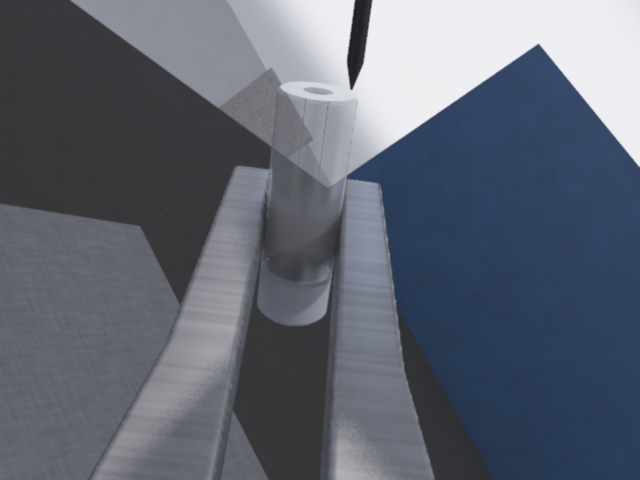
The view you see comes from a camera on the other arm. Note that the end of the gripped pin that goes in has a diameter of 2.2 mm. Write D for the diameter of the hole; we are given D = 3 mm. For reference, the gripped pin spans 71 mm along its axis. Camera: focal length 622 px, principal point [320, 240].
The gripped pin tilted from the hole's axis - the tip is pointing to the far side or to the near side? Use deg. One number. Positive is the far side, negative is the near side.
-12
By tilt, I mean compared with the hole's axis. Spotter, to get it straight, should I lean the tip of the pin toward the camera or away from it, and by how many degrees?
Away from the camera, 12°
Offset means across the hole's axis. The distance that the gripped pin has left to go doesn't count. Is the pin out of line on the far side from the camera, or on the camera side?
On the camera side, 1.3 mm.
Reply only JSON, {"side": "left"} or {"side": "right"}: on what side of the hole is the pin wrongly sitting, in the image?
{"side": "right"}
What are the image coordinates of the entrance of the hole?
[318, 91]
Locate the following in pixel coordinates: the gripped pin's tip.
[351, 89]
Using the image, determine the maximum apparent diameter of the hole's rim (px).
23
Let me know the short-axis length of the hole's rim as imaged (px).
5
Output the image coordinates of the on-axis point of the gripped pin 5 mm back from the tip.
[357, 48]
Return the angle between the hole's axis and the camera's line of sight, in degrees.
77
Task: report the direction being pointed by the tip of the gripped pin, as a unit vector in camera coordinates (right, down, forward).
[-0.13, 0.96, 0.24]
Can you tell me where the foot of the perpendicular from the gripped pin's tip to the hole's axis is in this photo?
[319, 83]
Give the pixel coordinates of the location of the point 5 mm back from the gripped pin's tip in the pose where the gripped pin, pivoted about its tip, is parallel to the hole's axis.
[357, 48]
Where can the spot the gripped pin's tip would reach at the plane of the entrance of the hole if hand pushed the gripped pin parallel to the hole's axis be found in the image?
[350, 97]
